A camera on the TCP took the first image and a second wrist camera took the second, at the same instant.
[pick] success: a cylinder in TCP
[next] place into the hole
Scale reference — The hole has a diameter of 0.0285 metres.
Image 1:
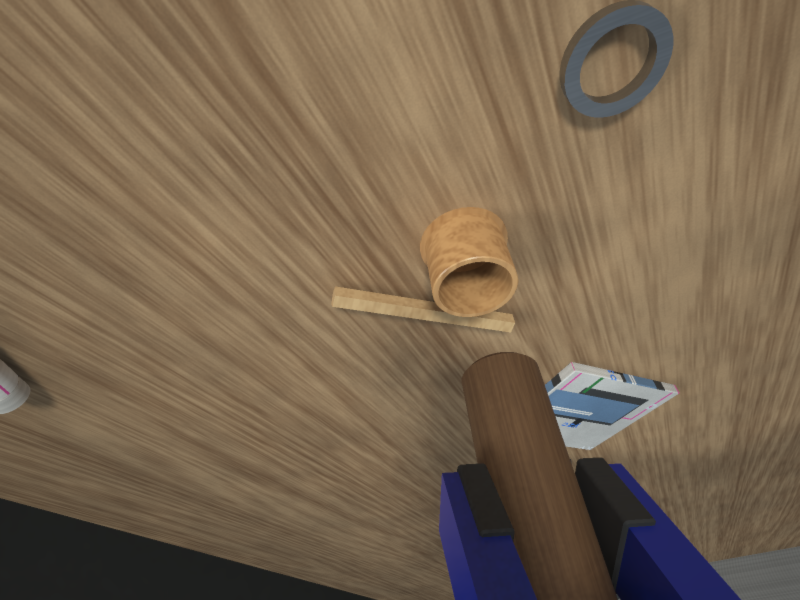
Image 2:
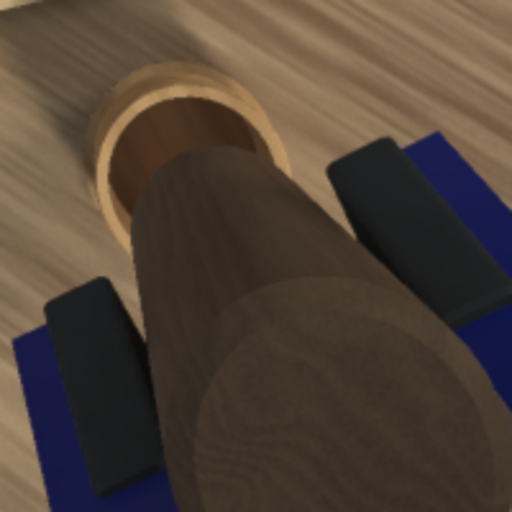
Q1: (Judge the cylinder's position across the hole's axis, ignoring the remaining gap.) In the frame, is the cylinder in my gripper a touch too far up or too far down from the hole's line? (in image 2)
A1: down
